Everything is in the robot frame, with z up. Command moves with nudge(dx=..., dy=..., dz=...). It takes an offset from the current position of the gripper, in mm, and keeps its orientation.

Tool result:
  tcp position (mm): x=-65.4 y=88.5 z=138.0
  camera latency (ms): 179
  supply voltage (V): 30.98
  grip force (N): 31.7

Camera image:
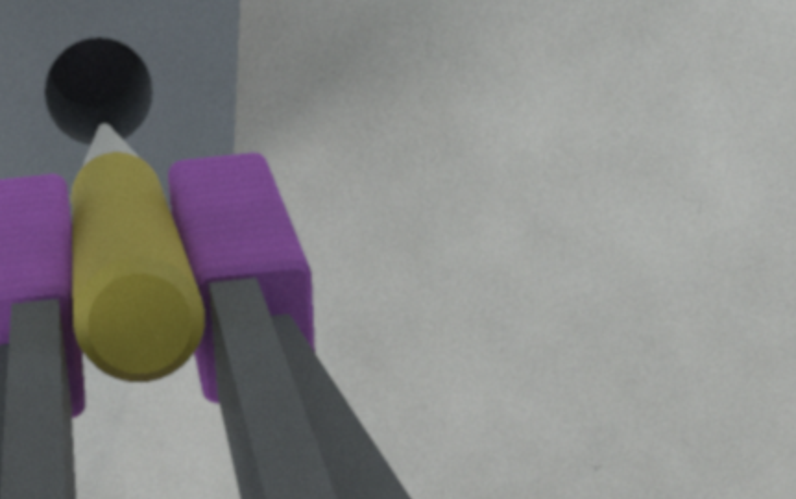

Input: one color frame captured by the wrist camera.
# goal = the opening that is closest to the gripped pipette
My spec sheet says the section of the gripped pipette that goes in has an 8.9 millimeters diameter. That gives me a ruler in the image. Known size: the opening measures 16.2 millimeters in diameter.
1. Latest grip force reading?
31.7 N
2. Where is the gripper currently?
x=-65.4 y=88.5 z=138.0
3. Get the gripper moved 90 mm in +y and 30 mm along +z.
nudge(dx=0.0, dy=90.0, dz=30.0)
